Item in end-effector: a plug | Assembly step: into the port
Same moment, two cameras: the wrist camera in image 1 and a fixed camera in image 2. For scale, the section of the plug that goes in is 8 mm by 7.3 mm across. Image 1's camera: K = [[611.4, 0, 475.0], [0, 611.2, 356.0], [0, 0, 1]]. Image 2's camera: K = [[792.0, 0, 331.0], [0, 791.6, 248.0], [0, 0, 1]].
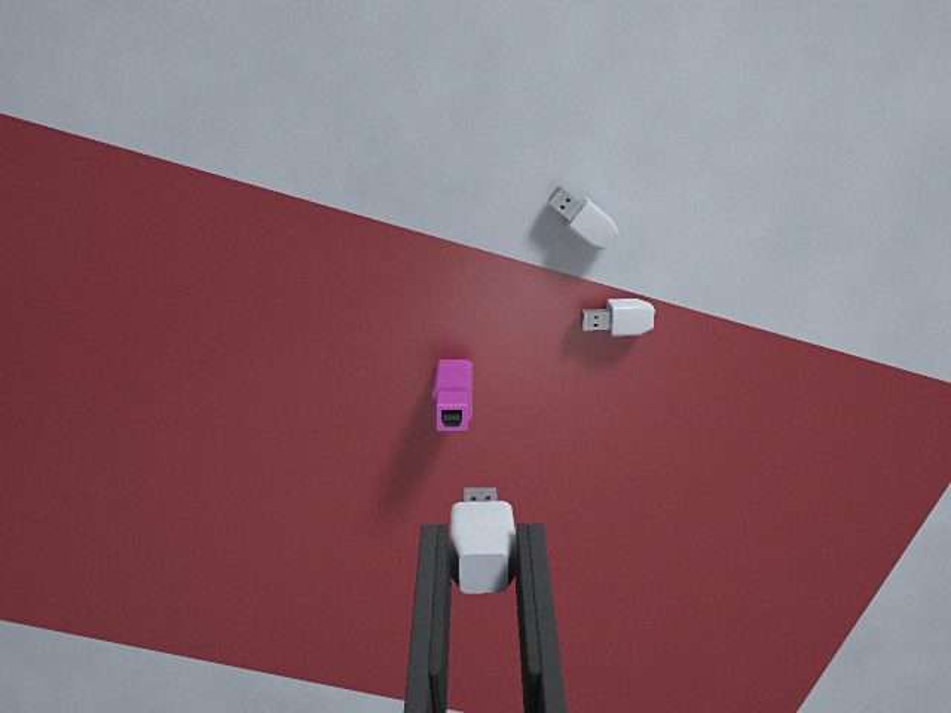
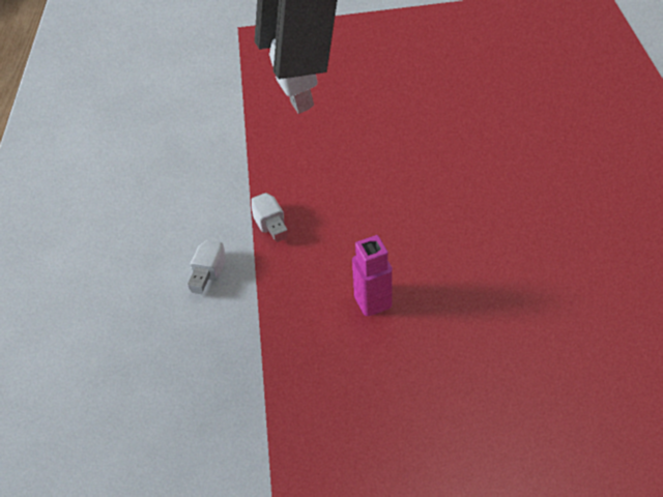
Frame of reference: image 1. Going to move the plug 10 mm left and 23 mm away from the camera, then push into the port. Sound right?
Not yet. Tilt the plug's rear end 6° away from the camera, pivoting on its tip. Then make that move, and guide it straight in.
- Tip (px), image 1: [480, 500]
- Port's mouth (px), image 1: [451, 418]
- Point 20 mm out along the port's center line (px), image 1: [450, 443]
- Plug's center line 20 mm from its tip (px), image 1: [482, 544]
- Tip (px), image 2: [303, 105]
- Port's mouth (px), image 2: [371, 247]
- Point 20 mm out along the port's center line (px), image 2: [370, 219]
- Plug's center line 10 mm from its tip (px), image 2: [298, 85]
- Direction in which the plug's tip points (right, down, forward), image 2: [0.17, 0.60, 0.78]
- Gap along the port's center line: 89 mm
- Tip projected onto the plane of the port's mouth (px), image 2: [319, 248]
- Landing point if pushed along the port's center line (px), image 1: [477, 365]
